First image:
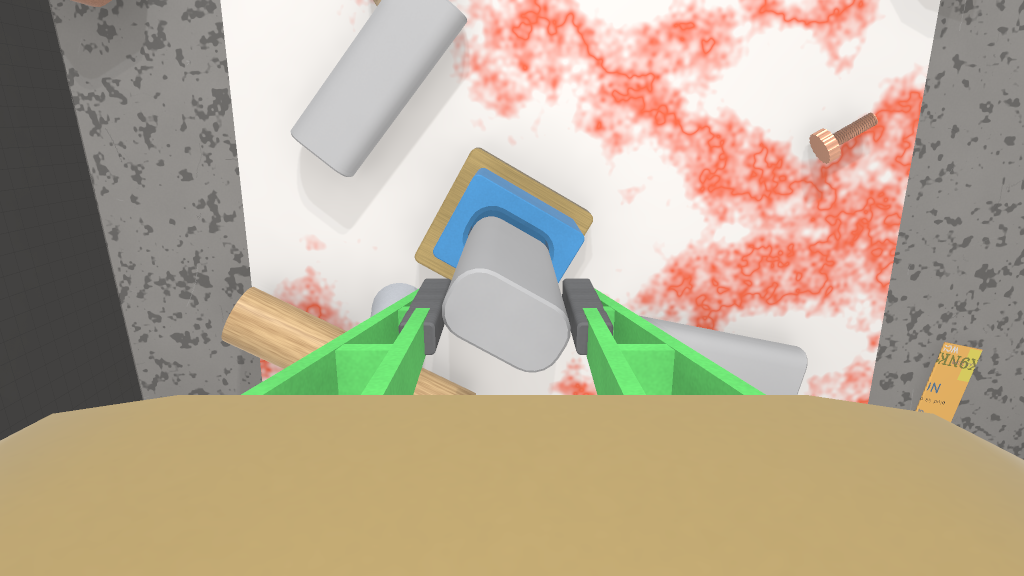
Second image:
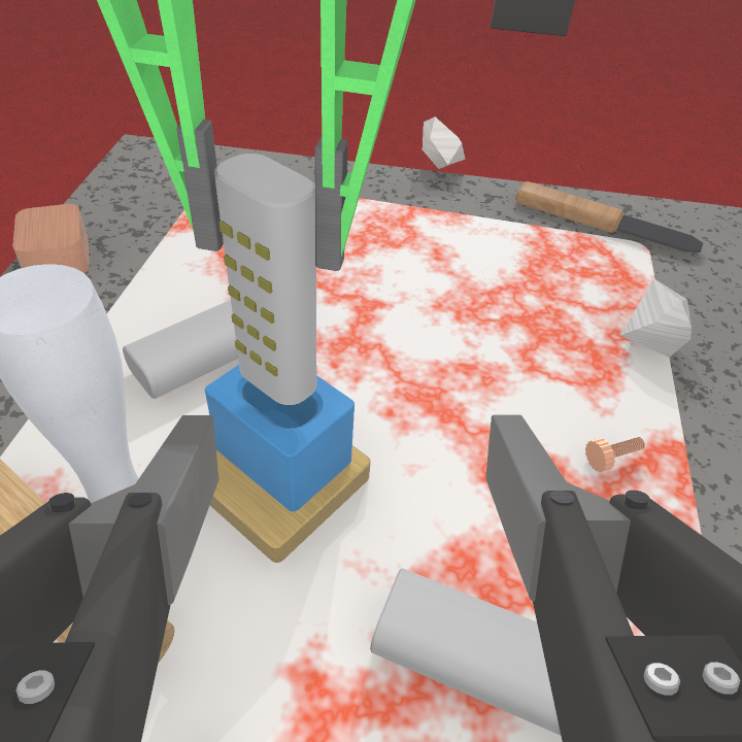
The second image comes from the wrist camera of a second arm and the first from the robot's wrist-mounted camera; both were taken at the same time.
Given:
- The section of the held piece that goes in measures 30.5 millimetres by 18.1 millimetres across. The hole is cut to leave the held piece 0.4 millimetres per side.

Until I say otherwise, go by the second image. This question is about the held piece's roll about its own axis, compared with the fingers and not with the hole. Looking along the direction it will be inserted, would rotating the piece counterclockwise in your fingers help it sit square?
Yes
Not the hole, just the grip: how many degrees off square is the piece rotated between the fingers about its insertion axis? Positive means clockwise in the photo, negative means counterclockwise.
30°
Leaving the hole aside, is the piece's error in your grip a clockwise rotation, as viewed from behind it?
Yes
